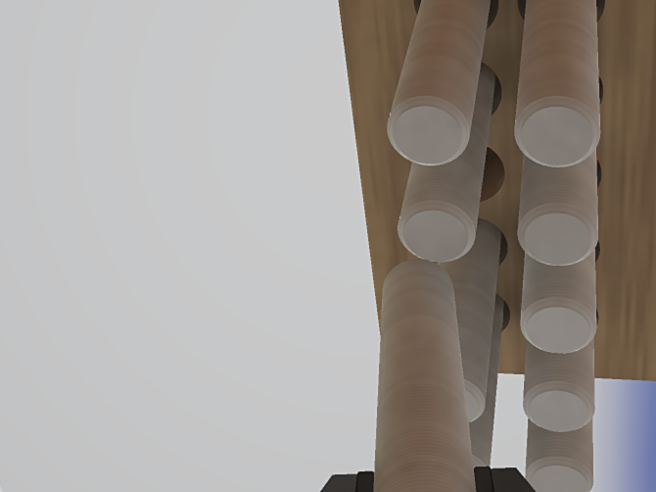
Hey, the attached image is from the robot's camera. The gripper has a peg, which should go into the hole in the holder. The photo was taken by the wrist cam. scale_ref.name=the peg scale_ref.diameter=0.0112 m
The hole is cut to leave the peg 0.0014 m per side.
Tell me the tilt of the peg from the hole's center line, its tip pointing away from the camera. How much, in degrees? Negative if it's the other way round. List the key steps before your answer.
If it were straight, the peg would be seen about 42° from end-on
It's seen about 24° from end-on
Its tail end leans 42 - 24 = 18° towards the camera, so its tip points away from the camera
Answer: 18
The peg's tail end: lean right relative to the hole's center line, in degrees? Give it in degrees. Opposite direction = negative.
6
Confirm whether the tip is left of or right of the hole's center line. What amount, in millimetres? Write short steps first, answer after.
Tip at (418, 289), hole at (466, 172)
Gap along the axis ≈ 32.5 mm
Pushed straight in, it lands at (440, 170)
Its miss has a component of 25.8 px left
Scale that way ≈ 5.48 px/mm
Offset = 25.8 / 5.48 = 4.7 mm
Answer: Left, 4.7 mm
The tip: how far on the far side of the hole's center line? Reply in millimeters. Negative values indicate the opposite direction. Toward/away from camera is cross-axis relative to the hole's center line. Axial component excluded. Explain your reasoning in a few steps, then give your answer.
Tip at (418, 289), hole at (466, 172)
Gap along the axis ≈ 32.5 mm
Pushed straight in, it lands at (440, 170)
Its miss has a component of 3.0 px away from the camera
Scale that way ≈ 4.44 px/mm
Offset = 3.0 / 4.44 = 0.7 mm
Answer: 0.7
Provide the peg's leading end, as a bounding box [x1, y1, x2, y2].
[388, 262, 447, 316]
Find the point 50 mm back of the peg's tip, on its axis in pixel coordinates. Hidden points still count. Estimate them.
(424, 474)
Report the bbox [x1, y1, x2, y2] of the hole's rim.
[428, 140, 504, 203]
